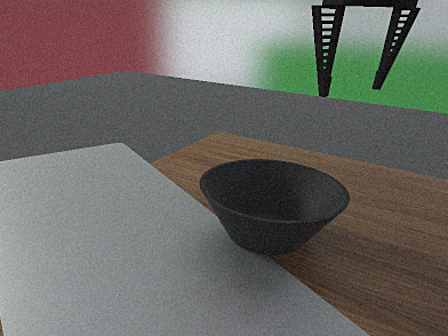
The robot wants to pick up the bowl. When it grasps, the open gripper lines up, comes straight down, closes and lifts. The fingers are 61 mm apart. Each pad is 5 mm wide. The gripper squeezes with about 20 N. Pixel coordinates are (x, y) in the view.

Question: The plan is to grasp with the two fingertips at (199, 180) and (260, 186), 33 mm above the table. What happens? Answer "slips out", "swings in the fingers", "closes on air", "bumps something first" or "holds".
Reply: swings in the fingers
